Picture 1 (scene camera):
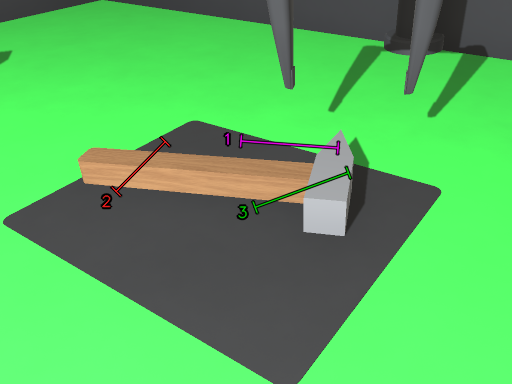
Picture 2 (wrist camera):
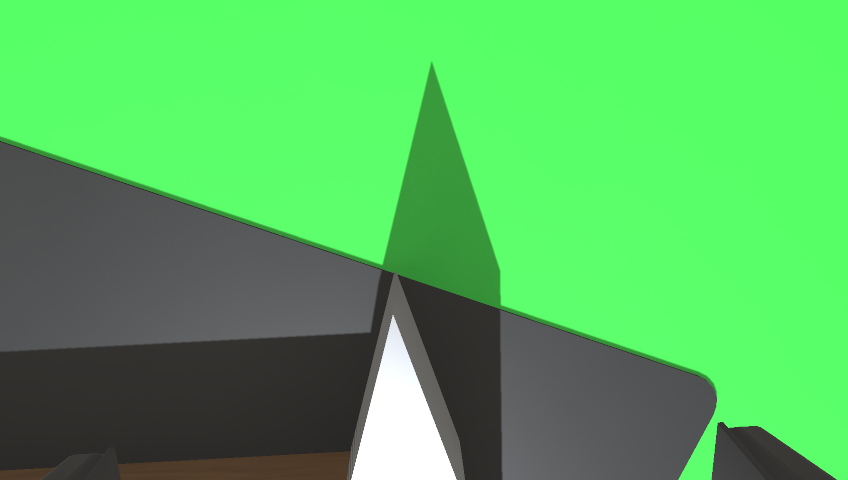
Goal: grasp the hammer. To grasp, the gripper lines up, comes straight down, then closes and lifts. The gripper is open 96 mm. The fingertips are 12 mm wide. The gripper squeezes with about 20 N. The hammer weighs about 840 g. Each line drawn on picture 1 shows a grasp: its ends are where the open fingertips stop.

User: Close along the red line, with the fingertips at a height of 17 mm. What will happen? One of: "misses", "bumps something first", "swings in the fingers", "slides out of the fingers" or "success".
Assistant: swings in the fingers
